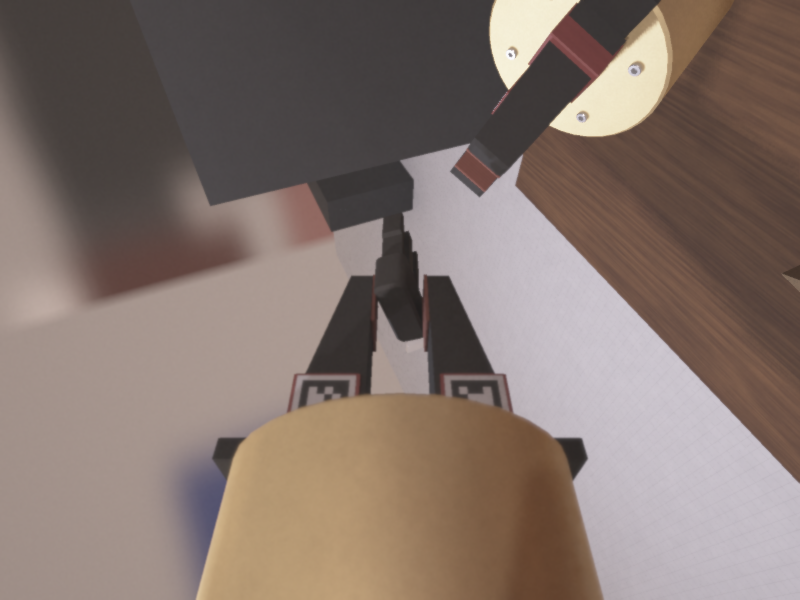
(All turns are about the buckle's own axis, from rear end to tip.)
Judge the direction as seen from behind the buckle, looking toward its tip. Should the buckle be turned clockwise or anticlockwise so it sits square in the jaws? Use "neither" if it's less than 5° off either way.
Clockwise

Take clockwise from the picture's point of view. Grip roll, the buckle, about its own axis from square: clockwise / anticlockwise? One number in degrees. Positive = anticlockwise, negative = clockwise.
17

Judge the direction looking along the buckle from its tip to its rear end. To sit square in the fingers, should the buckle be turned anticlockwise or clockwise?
Anticlockwise

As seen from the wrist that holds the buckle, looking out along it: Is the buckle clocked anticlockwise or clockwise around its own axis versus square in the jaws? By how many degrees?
Anticlockwise, 17°

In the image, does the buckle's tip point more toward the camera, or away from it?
Away
